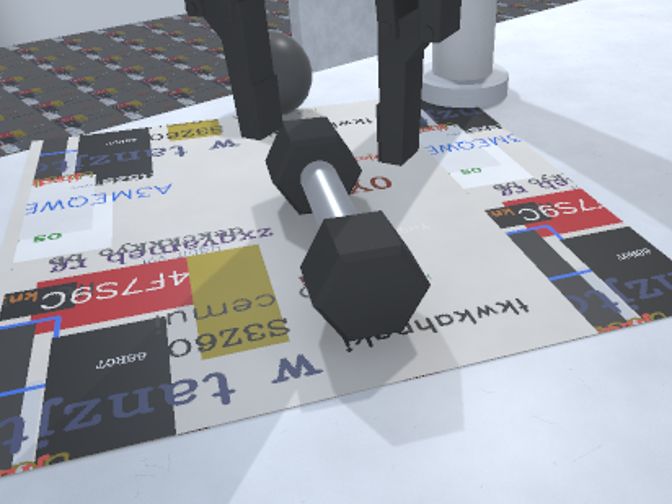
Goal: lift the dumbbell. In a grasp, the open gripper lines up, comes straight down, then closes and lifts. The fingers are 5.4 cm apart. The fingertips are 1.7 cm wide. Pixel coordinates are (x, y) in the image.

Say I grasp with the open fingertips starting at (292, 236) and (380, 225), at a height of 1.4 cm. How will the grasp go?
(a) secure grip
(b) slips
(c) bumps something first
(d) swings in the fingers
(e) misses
a
